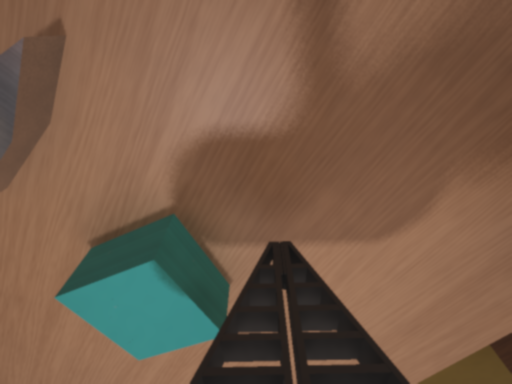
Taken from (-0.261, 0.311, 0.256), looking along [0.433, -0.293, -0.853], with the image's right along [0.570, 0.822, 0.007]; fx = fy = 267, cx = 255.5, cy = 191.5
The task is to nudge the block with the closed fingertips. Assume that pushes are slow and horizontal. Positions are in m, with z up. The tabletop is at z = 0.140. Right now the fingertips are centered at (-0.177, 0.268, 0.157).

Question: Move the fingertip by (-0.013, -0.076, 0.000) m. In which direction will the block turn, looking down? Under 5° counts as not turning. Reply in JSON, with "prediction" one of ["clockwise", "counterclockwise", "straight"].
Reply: {"prediction": "straight"}
